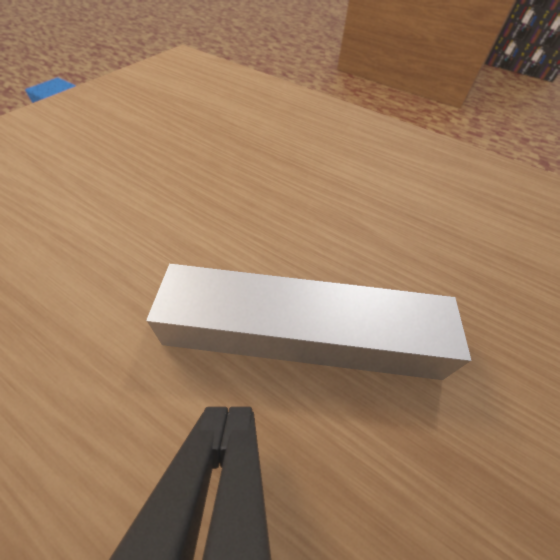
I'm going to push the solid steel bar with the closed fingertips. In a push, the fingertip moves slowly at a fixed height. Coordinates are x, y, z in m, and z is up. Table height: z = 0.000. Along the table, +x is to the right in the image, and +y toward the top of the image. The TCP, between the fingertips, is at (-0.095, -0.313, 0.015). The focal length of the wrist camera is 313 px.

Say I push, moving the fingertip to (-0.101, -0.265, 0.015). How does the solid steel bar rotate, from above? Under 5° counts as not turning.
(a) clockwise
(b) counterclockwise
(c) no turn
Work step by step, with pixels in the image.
The push goes from (228, 415) to (225, 301).
In the image, it goes mostly up.
The center of mass is at (305, 321).
The push's line passes left of the center of mass.
Pushing up, left of the center of mass, turns it clockwise.
Answer: a

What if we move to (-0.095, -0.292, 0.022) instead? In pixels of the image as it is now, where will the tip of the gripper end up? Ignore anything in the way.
(232, 351)

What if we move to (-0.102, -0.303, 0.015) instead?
(211, 387)

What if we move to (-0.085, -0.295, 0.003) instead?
(258, 374)
